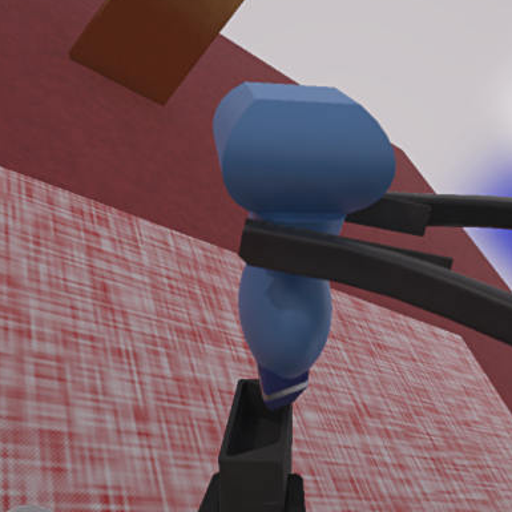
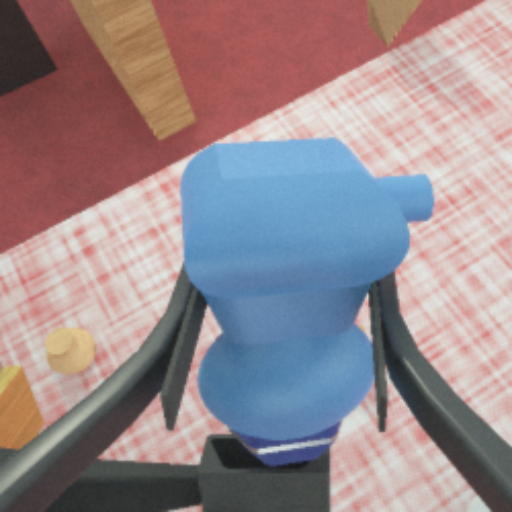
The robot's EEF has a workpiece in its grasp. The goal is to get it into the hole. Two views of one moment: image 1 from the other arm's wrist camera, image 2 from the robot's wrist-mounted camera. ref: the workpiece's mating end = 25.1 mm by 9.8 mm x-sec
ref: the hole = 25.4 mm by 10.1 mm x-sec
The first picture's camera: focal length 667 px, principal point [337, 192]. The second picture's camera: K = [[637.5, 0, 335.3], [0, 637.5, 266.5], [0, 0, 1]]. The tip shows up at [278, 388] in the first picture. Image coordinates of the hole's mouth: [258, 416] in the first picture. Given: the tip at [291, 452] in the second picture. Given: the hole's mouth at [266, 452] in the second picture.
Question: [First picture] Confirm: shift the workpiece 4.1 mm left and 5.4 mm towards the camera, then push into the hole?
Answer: Not yet. Tilt the workpiece's rear end 3° left, pivoting on its tip. Twist it 13° clockwise, as seen from its rear end. Then make that move, and guide it straight in.
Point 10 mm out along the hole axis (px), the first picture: [258, 374]
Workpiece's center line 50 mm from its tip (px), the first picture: [293, 165]
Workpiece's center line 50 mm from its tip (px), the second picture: [285, 235]
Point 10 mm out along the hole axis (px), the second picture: [264, 415]
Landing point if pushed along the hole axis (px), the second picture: [291, 463]
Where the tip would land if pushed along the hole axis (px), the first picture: [278, 400]
